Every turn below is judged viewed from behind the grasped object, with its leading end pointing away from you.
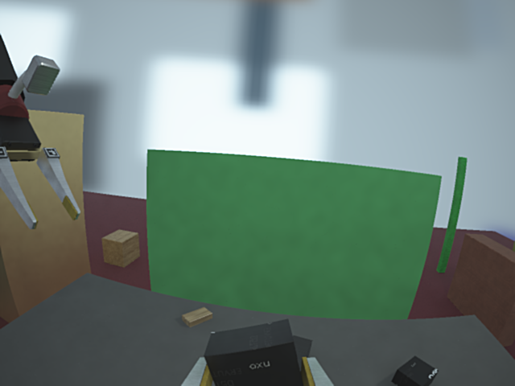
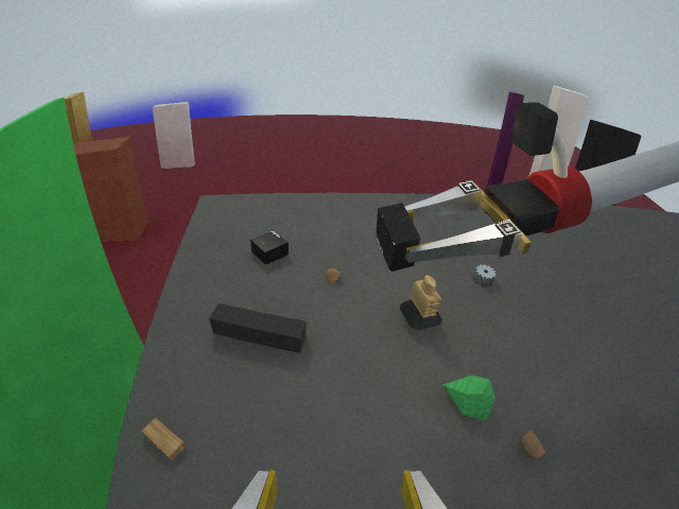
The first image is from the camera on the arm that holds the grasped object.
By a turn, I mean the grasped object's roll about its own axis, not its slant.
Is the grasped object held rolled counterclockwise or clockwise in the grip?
counterclockwise
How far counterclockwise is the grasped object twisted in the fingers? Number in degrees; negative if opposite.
13
